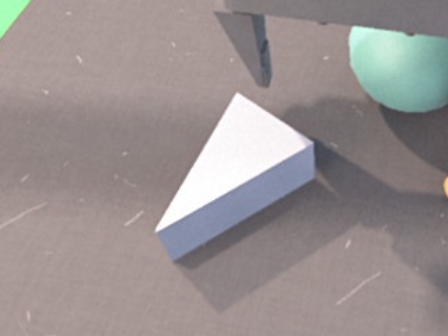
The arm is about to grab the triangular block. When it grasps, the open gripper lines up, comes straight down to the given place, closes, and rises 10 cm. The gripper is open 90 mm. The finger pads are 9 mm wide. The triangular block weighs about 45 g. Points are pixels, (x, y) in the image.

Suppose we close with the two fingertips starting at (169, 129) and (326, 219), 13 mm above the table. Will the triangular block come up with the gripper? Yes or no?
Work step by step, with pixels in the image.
Way in: clear.
The fingers overlap it by 18 mm from their tips.
Width at the pads: 33 mm
Once gripped, the pads press on it about 20° from head-on.
Weight: about 45 g
Center of mass: (242, 169), 0 mm horizontally from the middle of where it's gripped
The pads can hold that.
Answer: Yes
